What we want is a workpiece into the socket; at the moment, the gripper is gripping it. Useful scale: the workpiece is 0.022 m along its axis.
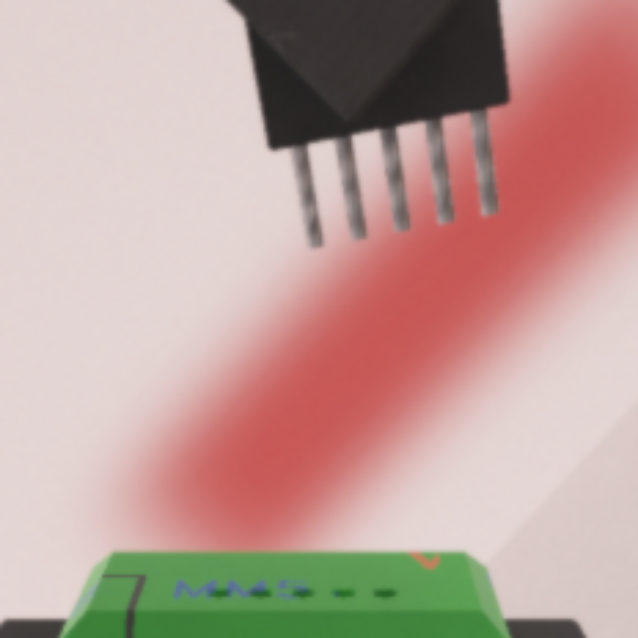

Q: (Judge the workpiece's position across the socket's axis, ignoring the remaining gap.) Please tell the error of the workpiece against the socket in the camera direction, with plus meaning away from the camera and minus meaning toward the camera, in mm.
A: +5.7 mm
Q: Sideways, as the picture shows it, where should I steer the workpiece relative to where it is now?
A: Further left
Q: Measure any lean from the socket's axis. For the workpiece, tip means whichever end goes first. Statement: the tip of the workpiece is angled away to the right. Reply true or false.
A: true
